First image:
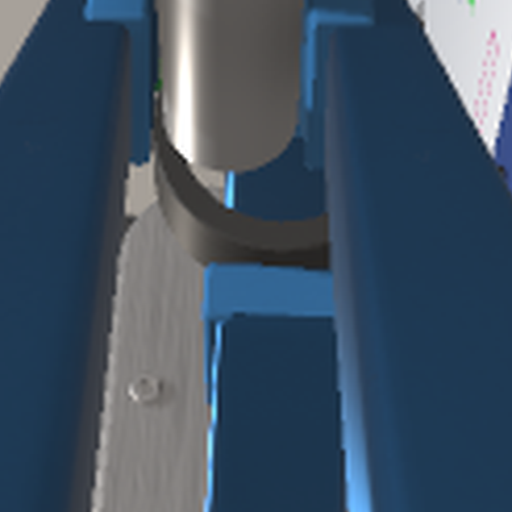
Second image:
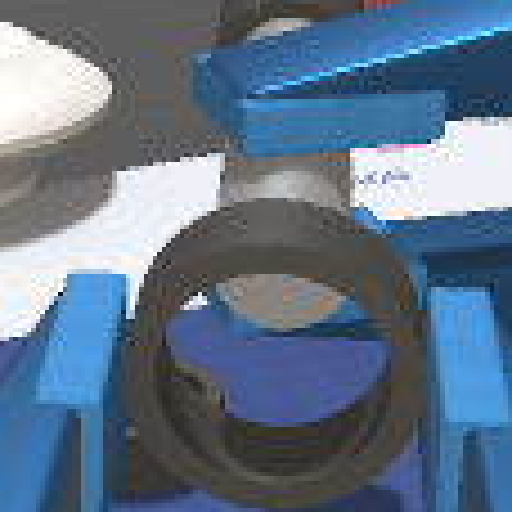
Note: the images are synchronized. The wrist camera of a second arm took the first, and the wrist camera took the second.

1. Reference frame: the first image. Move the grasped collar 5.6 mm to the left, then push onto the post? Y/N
Yes. It's already straight, so go ahead.
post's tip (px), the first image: (230, 112)
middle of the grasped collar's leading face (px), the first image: (282, 125)
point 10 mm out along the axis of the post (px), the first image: (230, 160)
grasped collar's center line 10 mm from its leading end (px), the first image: (280, 170)
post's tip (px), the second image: (283, 264)
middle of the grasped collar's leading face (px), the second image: (278, 327)
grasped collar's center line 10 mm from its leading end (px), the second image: (272, 380)
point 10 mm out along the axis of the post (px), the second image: (281, 314)
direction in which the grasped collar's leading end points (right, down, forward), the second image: [0.07, -0.35, 0.94]
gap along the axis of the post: 2.6 mm
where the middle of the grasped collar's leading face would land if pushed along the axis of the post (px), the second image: (278, 314)
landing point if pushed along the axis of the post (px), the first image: (282, 112)
